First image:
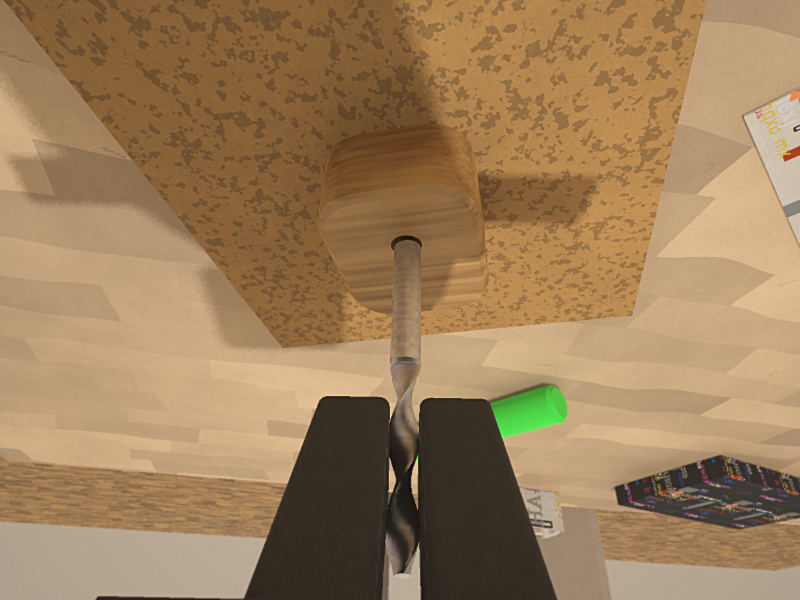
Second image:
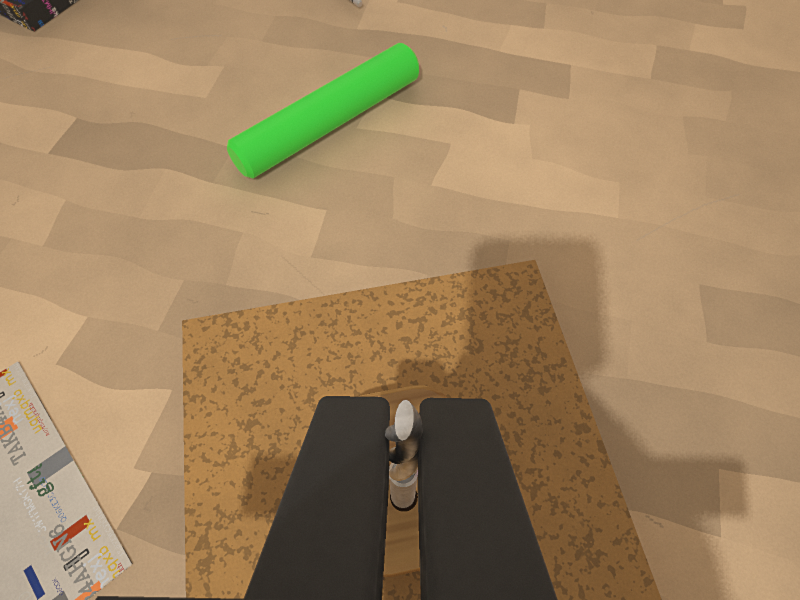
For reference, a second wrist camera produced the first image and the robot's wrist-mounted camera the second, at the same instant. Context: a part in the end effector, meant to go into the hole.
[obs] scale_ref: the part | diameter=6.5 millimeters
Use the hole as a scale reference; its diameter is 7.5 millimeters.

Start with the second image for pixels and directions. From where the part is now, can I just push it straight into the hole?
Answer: Yes. It's lined up and straight, so slide it straight in.
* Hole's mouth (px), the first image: [406, 245]
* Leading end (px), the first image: [407, 246]
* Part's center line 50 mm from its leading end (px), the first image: [404, 451]
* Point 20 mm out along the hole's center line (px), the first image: [405, 316]
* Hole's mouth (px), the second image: [403, 496]
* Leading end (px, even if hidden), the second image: [402, 495]
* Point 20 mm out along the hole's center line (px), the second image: [404, 483]
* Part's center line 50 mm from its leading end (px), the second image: [403, 451]
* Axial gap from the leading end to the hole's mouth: 0.2 mm
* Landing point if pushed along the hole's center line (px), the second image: [402, 495]
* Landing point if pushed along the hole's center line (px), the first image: [407, 246]
